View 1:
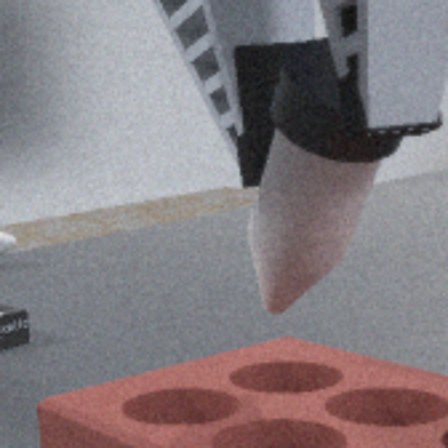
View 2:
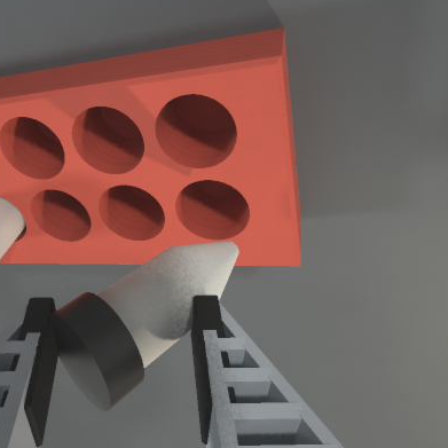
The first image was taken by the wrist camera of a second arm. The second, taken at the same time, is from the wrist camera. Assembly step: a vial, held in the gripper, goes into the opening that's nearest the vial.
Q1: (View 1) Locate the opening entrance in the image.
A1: (285, 376)
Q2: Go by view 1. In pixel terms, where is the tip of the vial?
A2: (274, 305)
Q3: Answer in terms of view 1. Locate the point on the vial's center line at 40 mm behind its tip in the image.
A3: (328, 144)
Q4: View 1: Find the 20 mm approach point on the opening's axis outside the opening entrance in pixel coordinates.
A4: (285, 281)
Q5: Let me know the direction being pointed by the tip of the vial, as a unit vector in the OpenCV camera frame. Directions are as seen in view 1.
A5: [-0.13, 0.62, 0.77]
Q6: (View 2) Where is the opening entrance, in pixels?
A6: (211, 211)
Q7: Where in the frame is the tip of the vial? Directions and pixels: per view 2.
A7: (232, 248)
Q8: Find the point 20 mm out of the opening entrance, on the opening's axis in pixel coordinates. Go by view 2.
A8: (200, 254)
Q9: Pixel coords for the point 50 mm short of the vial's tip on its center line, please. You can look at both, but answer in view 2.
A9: (91, 351)
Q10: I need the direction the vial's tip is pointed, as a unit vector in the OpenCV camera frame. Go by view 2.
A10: [0.74, -0.38, 0.55]
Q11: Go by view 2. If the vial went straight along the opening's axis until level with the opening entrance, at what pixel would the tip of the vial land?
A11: (237, 220)
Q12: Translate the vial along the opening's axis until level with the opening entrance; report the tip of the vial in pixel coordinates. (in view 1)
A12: (274, 366)
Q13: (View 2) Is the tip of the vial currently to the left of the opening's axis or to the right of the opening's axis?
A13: right
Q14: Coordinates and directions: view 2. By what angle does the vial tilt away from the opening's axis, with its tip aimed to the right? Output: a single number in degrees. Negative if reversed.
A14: 32
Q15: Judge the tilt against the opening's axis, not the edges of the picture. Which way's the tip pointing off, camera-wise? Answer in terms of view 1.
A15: Away from the camera.
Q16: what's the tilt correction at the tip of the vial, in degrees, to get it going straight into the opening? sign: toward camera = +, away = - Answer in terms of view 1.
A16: +29°
